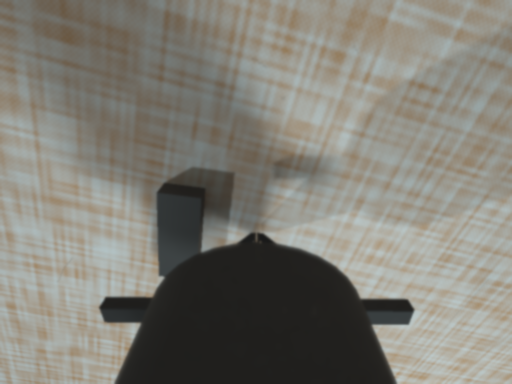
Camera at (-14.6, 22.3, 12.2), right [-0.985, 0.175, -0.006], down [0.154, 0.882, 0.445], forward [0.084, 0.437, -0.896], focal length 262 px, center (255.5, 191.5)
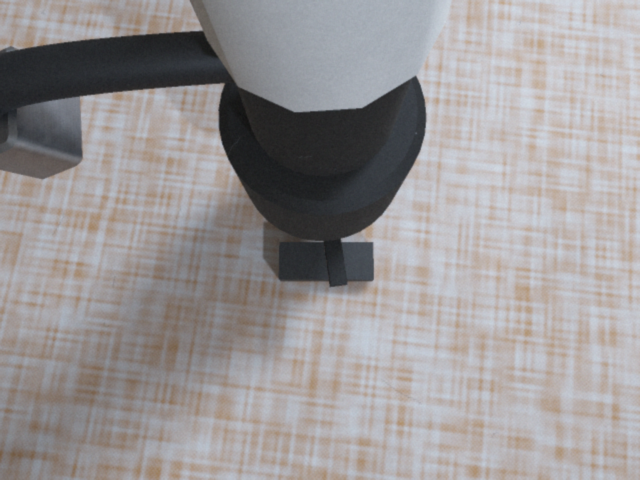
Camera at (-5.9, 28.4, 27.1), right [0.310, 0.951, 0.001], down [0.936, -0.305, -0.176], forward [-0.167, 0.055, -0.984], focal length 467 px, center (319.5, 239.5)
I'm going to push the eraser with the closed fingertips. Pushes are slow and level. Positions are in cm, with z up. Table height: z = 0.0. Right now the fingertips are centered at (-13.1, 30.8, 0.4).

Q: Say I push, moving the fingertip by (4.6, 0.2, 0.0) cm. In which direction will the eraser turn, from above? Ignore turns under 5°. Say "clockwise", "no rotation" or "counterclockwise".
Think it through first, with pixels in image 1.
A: The push goes from (256, 237) to (177, 251).
In image 1, it goes mostly left.
The center of mass is at (181, 233).
The push's line passes below the center of mass.
Pushing left, below the center of mass, turns it clockwise.
Answer: clockwise

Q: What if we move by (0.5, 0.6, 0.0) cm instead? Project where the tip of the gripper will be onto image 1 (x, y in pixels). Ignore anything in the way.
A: (250, 247)
